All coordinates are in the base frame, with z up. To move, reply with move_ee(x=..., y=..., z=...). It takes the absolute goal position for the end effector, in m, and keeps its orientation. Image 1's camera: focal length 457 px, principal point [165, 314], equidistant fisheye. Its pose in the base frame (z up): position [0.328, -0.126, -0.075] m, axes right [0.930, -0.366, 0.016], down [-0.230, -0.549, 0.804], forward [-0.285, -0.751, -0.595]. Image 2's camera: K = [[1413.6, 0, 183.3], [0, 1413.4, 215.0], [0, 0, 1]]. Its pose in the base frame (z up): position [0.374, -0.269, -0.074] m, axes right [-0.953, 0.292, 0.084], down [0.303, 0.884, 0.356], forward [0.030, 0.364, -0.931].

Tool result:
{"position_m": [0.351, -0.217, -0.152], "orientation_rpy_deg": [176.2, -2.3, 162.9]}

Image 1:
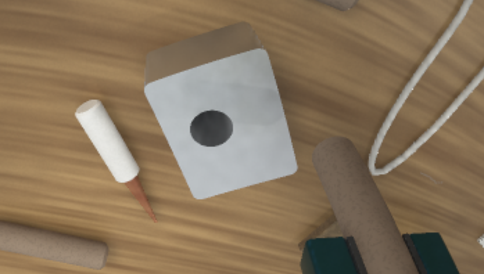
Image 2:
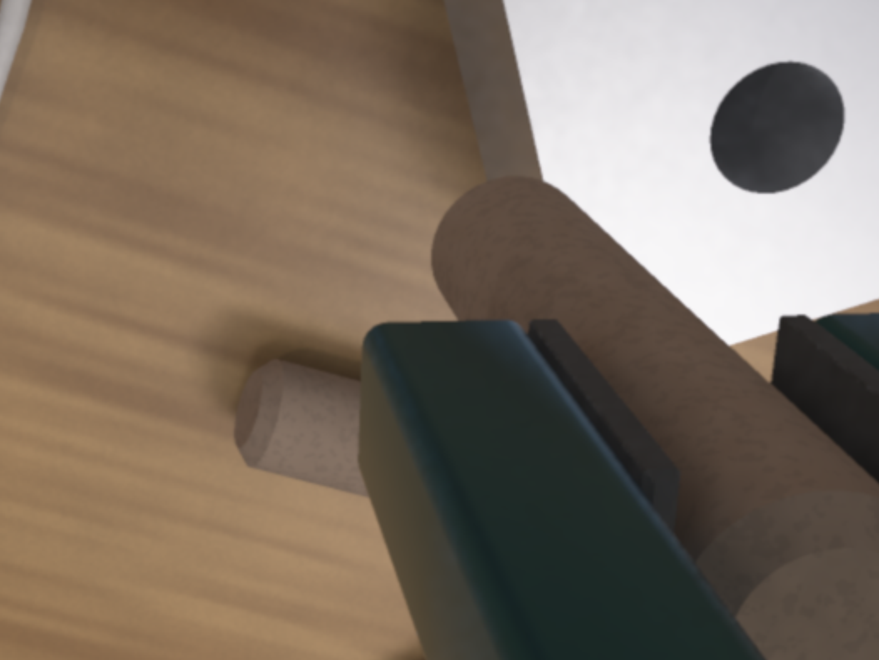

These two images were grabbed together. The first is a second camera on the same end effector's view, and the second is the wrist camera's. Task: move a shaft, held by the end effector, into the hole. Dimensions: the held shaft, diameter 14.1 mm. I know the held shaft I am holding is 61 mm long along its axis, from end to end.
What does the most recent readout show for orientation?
[176.2, -2.3, 162.9]
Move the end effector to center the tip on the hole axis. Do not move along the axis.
move_ee(x=0.316, y=-0.210, z=-0.152)
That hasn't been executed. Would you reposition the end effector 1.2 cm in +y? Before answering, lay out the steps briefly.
Now at [0.351, -0.217, -0.152]
Move by [0.000, 0.012, 0.000]
x: 0.351 + 0.000 = 0.351
y: -0.217 + 0.012 = -0.205
z: -0.152 + 0.000 = -0.152
Answer: move_ee(x=0.351, y=-0.205, z=-0.152)
